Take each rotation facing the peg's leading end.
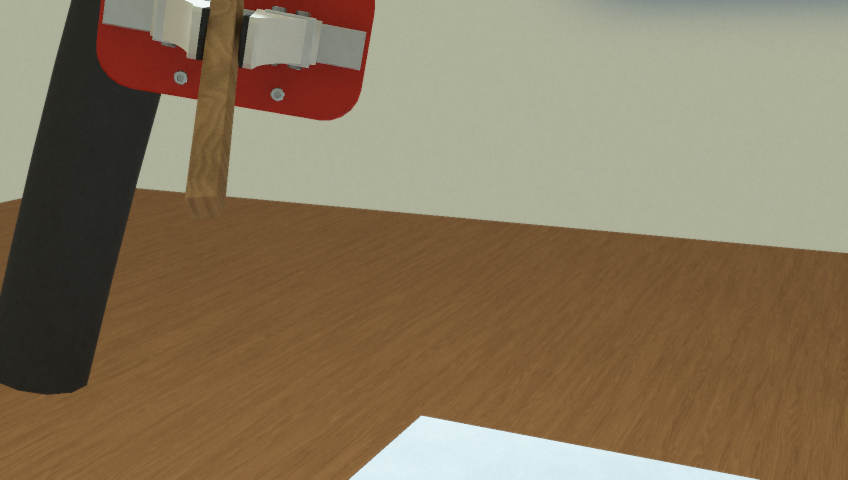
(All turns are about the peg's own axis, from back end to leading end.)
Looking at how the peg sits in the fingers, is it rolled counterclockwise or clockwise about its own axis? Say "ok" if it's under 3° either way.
Counterclockwise
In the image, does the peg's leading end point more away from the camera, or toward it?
Toward
